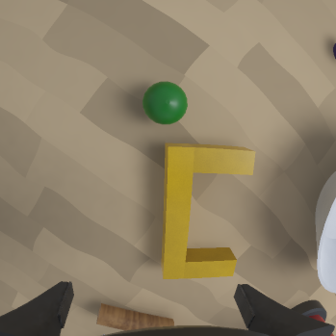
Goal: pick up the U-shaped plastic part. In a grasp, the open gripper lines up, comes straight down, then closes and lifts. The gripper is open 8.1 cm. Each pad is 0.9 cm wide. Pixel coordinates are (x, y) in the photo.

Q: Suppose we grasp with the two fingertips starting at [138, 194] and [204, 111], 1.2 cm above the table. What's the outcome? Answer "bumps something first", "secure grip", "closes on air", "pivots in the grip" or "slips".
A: slips
